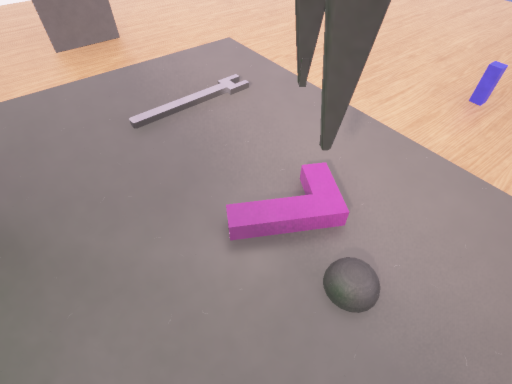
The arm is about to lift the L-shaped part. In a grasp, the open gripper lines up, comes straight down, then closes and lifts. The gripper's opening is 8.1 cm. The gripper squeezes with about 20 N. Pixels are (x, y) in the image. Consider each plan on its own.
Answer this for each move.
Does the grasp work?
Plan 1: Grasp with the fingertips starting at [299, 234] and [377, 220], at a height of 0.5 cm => No
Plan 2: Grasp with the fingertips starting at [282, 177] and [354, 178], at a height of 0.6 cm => Yes
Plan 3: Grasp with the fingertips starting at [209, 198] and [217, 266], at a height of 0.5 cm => No
